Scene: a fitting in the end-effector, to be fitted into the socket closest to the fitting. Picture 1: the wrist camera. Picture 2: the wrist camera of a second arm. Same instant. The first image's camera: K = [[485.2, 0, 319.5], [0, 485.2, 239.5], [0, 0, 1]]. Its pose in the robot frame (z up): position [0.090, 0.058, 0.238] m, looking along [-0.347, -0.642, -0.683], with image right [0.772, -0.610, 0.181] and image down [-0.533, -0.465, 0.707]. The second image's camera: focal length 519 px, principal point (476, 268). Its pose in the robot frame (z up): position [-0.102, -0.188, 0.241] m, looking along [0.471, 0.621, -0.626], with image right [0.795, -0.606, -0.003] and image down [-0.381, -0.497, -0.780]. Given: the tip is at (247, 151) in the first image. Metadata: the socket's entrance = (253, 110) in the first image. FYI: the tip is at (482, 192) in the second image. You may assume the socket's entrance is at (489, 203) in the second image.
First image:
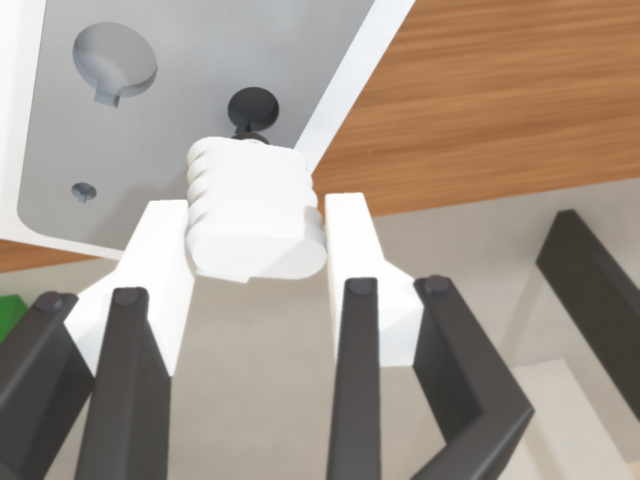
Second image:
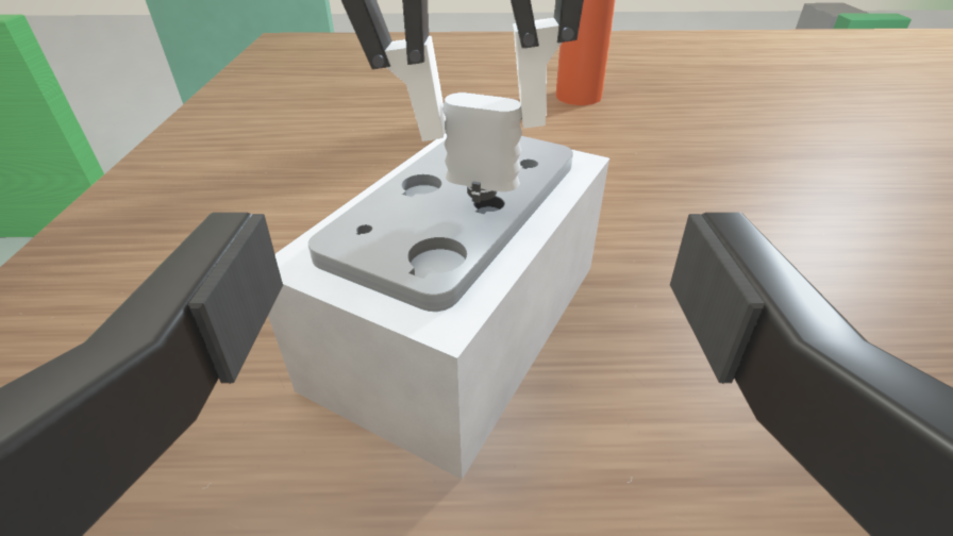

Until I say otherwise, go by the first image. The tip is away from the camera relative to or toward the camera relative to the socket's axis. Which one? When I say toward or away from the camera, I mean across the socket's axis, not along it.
Away

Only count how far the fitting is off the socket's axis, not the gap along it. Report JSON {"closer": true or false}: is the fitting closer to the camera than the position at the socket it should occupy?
{"closer": false}

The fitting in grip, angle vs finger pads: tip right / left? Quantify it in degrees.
Left, 7.9°

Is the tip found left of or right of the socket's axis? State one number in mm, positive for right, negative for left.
-3.8

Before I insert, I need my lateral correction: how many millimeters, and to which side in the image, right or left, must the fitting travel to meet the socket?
3.8 mm, right

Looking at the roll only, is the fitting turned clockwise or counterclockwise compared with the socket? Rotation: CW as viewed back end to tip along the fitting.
Counterclockwise

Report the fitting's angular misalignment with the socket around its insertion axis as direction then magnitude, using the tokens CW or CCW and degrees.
CCW 9.9
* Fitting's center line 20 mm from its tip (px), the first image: (253, 191)
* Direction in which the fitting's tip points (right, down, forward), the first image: [-0.18, -0.71, 0.68]
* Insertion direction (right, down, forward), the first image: [-0.18, -0.71, 0.68]
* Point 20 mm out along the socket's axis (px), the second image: (489, 168)
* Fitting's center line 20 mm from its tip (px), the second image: (482, 155)
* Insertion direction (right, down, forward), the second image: [0.00, 0.78, 0.63]
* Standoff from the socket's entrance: 10.6 mm
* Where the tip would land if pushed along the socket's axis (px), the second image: (481, 211)
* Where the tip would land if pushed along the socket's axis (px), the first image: (245, 132)

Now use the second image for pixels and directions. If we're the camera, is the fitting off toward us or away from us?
toward us

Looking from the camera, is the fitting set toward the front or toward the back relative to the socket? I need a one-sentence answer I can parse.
It is set toward the front.
